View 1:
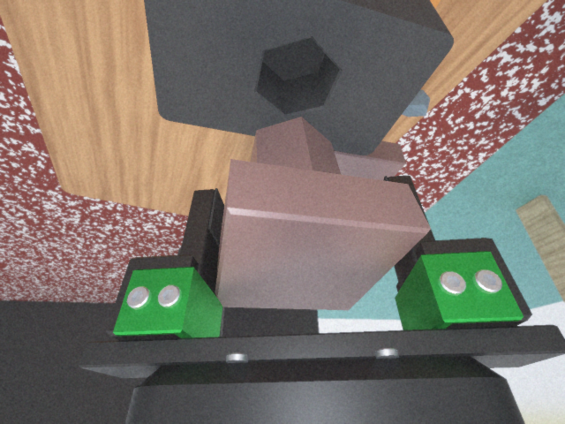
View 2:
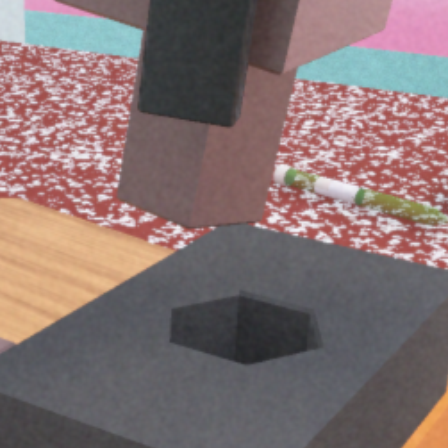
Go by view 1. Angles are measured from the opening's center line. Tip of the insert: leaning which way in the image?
Left
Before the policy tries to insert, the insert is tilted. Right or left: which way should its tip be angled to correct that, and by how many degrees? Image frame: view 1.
Right, 4 degrees
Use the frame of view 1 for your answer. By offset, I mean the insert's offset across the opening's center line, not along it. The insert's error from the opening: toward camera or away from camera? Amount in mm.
Away from camera, 15 mm.
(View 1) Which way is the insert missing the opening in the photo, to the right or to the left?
It's missing it to the left.
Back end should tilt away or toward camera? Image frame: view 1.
away
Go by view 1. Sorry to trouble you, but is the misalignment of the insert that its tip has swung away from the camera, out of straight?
Yes
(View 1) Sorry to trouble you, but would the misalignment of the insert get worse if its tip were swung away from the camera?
Yes
